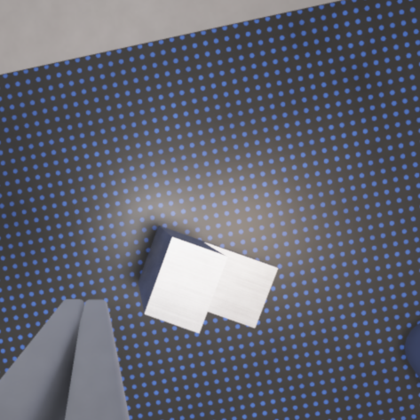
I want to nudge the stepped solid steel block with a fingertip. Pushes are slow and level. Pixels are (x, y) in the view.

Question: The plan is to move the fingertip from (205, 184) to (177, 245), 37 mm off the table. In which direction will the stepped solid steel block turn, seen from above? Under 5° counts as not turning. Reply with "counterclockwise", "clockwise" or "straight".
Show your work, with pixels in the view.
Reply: In the view, it goes mostly down.
The center of mass is at (188, 274). Projected to the push's height, it's at (191, 278).
The push's line passes left of the center of mass.
Pushing down, left of the center of mass, turns it counterclockwise.
Answer: counterclockwise
